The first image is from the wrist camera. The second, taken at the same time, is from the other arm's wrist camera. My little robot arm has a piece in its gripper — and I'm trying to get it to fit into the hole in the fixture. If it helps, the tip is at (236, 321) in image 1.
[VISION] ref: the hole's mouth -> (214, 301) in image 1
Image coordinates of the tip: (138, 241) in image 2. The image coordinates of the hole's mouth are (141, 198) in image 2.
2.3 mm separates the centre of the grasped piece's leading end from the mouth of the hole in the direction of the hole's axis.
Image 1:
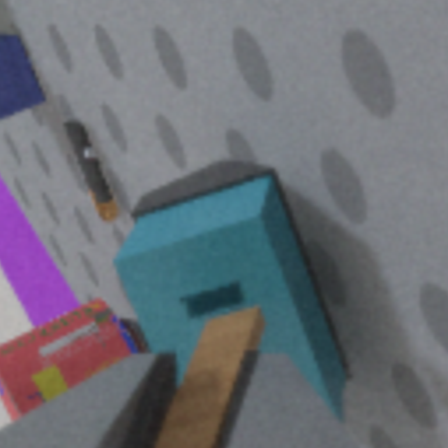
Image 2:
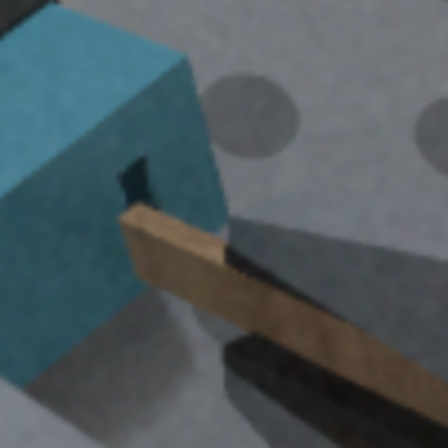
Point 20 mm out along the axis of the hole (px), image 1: (197, 352)
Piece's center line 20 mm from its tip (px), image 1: (214, 380)
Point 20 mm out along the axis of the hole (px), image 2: (273, 259)
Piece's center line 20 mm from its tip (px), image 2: (264, 298)
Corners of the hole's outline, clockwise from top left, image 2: (120, 175), (143, 157), (161, 220), (138, 237)
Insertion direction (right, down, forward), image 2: [-0.53, -0.33, 0.78]
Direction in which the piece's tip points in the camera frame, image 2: [-0.49, -0.30, 0.82]
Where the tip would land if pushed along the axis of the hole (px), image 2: (123, 233)
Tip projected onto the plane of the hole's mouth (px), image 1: (238, 316)

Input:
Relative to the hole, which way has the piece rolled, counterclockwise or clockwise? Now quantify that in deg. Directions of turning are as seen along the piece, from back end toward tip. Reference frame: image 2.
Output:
0°

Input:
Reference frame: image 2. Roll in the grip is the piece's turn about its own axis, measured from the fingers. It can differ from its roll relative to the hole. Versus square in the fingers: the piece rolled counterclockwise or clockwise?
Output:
Counterclockwise

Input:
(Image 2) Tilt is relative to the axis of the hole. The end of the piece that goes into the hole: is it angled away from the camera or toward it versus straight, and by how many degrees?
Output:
Away from the camera, 4°

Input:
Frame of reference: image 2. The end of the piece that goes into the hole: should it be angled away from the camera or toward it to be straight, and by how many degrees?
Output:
Toward the camera, 4°

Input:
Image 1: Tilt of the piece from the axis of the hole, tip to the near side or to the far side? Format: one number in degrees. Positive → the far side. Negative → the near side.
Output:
-3
